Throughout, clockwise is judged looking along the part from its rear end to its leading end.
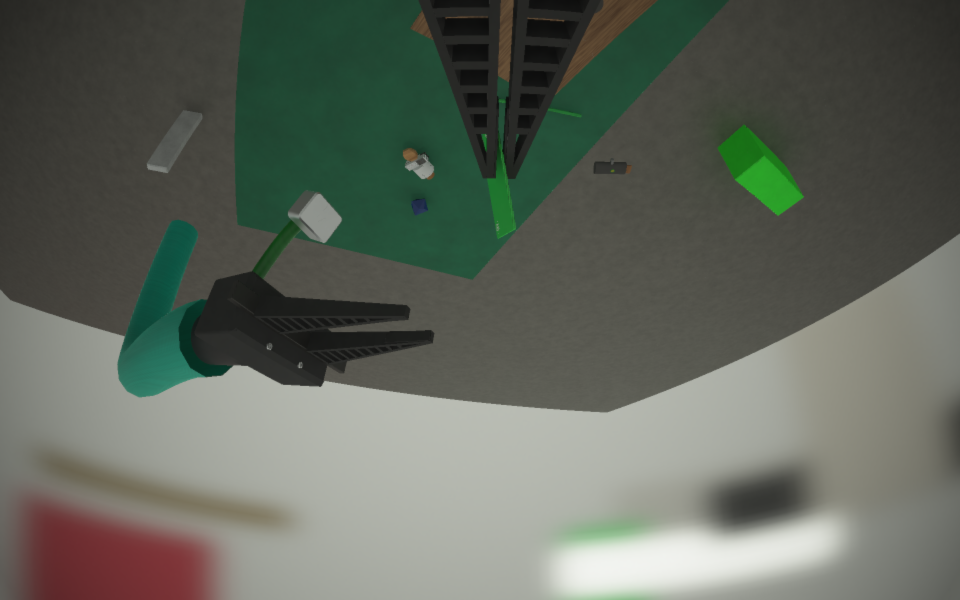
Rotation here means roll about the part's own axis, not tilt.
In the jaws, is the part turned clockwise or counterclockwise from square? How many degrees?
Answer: 9.5° counterclockwise
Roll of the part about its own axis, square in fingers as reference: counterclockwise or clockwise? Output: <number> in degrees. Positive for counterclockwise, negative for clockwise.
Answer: 9.5
